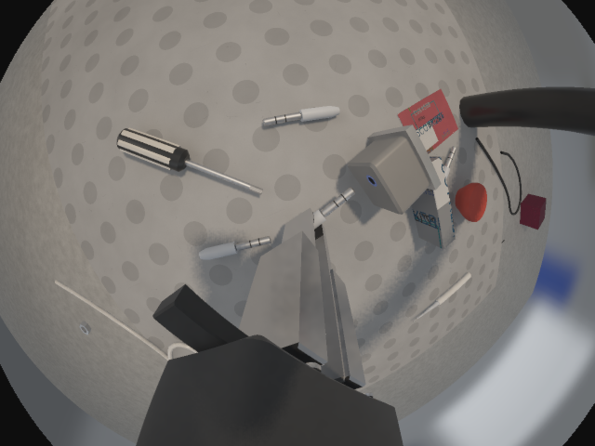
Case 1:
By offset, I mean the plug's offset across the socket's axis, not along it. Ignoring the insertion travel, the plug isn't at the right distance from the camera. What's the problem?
It's too far from the camera.
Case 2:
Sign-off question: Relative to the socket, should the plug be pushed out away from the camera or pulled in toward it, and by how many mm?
In toward the camera, 10 mm
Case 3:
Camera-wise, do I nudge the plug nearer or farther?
nearer
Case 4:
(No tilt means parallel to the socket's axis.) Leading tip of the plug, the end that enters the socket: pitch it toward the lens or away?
Away
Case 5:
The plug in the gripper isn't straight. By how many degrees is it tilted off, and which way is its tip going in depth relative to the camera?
8°, tip toward the camera
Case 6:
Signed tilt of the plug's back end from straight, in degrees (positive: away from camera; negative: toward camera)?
+8°
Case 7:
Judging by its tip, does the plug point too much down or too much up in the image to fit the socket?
down
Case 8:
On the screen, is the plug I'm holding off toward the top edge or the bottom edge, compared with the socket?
top
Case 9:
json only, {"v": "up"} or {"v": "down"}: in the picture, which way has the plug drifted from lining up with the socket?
{"v": "up"}
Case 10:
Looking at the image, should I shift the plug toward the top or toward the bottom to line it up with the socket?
Shift it toward the bottom of the image.
